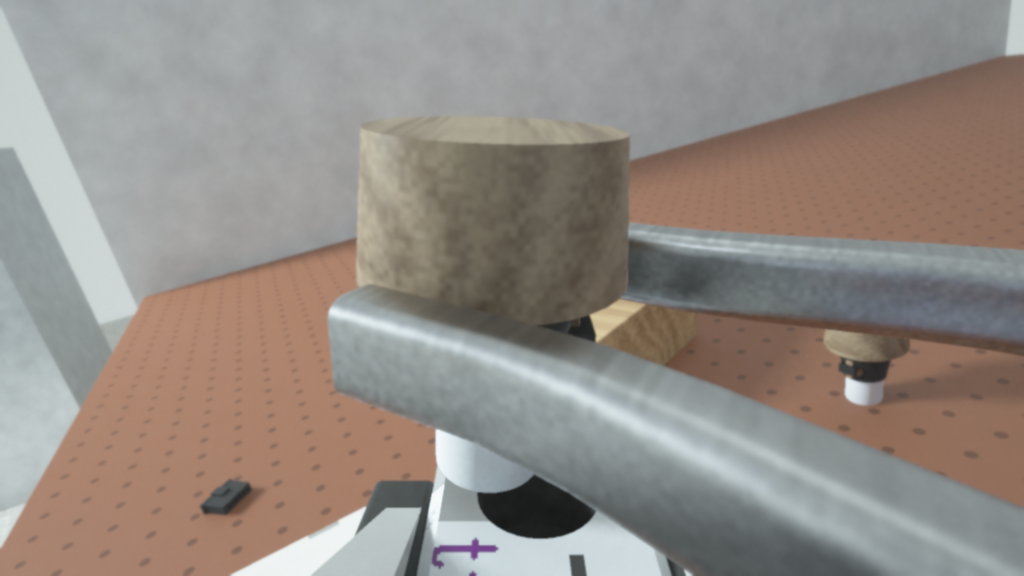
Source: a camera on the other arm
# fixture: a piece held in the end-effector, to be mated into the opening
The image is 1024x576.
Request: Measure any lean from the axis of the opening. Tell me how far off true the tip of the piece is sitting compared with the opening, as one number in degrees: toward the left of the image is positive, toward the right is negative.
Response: 2°
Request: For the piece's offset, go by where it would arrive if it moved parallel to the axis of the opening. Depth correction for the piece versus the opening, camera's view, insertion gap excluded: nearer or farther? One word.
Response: nearer
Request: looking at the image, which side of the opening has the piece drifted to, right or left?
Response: left
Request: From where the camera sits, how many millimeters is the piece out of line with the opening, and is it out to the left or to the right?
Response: 7 mm, to the left
